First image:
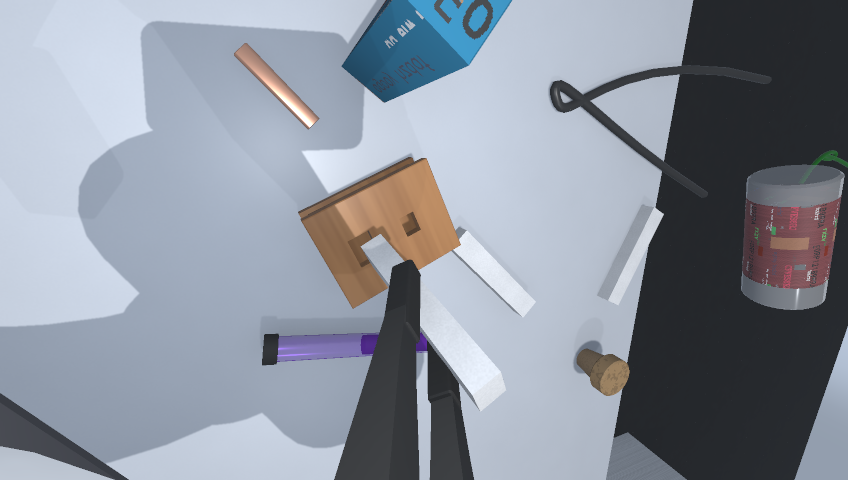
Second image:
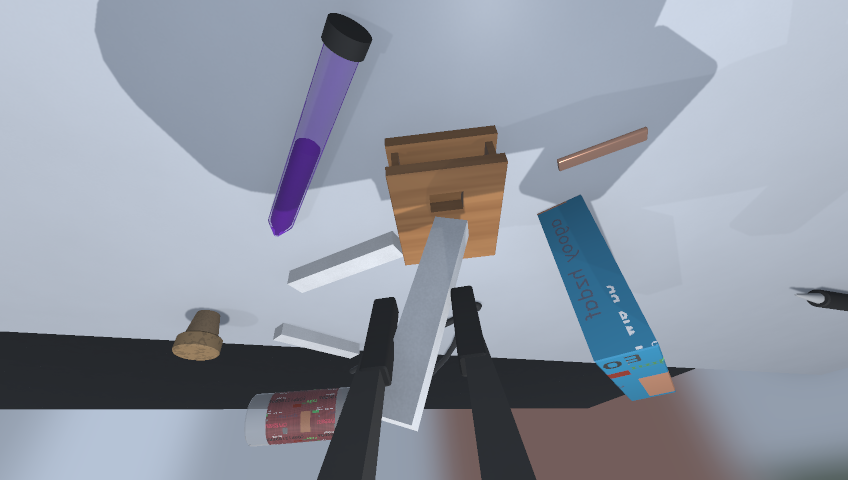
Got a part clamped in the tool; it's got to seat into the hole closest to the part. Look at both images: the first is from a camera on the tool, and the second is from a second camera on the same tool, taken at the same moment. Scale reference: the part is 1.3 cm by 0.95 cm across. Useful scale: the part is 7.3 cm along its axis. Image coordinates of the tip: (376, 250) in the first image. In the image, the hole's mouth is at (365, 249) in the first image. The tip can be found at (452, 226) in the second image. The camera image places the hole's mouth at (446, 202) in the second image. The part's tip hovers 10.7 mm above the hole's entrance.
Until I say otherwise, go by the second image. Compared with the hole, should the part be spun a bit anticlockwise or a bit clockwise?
clockwise
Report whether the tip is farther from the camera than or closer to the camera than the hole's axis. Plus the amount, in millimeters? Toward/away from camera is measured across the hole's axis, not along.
3.1 mm farther
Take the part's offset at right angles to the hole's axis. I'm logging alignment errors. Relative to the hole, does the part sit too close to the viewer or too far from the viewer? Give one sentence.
It sits too far from the viewer.
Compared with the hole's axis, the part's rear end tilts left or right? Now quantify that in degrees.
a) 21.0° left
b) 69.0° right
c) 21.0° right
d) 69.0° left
a
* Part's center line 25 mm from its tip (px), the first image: (405, 286)
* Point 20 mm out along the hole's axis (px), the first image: (376, 262)
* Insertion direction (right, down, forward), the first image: [-0.38, -0.23, 0.89]
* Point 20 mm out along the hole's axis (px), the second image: (453, 239)
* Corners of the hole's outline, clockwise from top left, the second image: (429, 195), (463, 191), (463, 208), (430, 212)
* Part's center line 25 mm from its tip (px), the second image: (436, 278)
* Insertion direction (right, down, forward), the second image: [-0.08, -0.78, 0.62]
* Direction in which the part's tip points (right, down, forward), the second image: [0.28, -0.79, 0.55]
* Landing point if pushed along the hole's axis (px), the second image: (448, 206)
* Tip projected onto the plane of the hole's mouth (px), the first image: (370, 244)
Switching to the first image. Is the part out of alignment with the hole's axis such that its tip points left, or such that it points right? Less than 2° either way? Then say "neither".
Left
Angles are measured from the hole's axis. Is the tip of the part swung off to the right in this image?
No.
